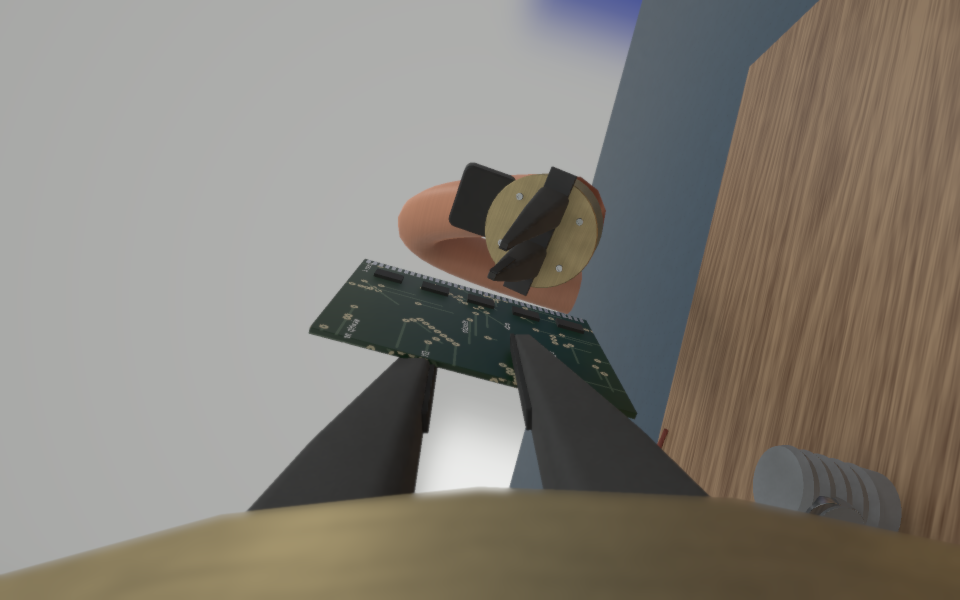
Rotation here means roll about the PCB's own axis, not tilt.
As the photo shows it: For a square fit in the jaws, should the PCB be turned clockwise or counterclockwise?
Counterclockwise
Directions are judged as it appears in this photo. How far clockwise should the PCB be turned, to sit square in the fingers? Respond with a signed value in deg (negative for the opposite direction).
-18
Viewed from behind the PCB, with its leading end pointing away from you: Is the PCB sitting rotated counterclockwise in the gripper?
No
